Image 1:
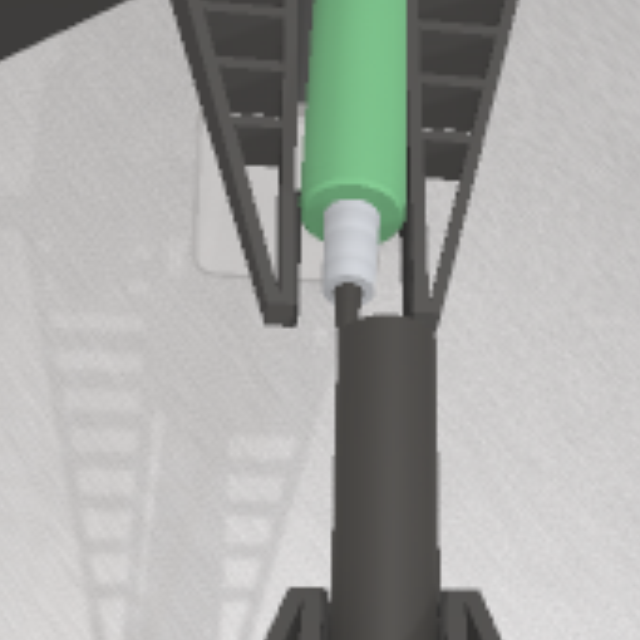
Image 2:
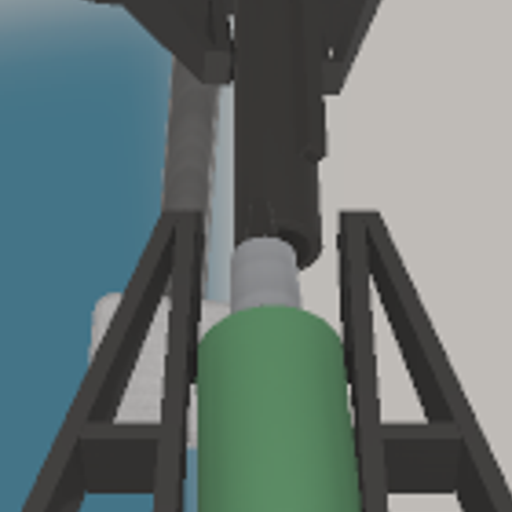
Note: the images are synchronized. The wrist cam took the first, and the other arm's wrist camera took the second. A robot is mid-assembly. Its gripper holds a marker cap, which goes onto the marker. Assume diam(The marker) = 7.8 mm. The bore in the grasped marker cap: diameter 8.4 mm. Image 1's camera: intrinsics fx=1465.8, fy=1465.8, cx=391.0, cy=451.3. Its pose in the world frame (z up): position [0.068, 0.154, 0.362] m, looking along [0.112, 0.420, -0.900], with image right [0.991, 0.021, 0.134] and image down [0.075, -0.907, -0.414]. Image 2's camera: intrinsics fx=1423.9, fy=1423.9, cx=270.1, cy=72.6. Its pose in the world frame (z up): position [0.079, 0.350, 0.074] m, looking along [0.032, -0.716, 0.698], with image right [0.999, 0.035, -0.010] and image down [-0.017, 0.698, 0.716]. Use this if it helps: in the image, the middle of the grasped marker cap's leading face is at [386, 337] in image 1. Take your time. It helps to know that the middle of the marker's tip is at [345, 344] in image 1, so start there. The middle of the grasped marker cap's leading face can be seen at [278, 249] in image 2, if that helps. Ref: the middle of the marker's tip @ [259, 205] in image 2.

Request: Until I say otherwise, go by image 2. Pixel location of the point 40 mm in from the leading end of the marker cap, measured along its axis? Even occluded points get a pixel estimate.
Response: [272, 35]
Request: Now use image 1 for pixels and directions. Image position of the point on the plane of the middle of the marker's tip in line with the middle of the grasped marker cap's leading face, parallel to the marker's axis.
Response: [389, 251]
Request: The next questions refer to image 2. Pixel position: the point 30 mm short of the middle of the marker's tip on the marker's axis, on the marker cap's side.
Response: [249, 45]
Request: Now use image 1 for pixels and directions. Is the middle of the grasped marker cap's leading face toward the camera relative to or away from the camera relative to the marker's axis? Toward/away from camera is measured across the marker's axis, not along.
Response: toward
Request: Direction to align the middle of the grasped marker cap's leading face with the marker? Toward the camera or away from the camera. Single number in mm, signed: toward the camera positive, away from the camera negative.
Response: -19
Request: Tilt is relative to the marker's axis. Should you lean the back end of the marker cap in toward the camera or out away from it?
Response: toward
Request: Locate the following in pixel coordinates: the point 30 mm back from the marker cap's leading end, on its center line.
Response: [384, 586]
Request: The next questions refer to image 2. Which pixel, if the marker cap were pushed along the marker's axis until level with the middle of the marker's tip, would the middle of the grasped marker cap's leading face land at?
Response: [284, 323]
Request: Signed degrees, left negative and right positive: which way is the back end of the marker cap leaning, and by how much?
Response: +2°
